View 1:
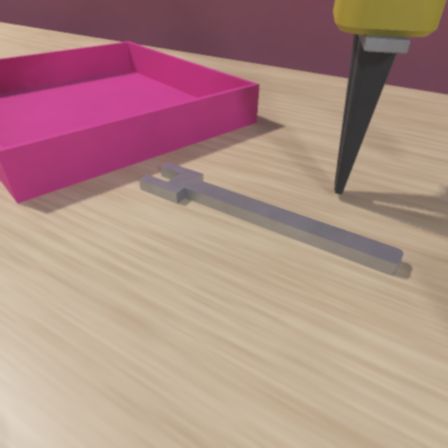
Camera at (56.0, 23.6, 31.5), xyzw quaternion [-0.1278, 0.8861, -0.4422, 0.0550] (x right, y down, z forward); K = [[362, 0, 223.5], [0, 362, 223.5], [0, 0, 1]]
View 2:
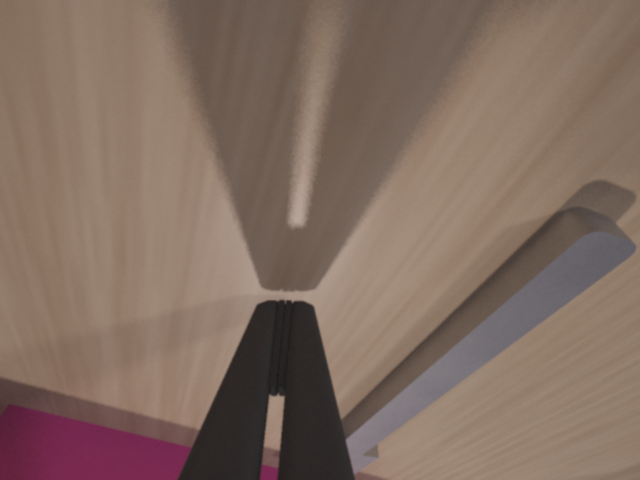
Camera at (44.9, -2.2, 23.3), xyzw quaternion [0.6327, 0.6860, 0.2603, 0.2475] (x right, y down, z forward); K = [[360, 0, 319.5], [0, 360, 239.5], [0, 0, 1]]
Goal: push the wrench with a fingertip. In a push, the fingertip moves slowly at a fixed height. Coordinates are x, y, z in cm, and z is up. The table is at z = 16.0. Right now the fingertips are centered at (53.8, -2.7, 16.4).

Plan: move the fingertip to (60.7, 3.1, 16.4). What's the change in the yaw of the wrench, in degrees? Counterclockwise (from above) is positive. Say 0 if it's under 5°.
-15

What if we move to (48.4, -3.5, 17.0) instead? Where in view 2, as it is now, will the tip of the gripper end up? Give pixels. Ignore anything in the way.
(241, 151)
